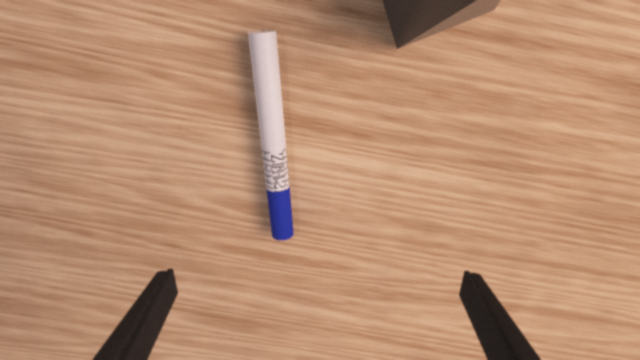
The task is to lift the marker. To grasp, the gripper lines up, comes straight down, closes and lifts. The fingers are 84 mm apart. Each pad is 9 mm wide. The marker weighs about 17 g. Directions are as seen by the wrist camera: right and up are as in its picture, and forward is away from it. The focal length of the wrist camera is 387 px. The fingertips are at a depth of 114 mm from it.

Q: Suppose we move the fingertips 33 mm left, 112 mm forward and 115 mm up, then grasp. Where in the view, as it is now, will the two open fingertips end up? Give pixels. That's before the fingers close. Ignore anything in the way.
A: (190, 32) and (334, 34)

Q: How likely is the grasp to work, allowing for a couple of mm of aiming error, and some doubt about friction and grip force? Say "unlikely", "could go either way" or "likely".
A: likely
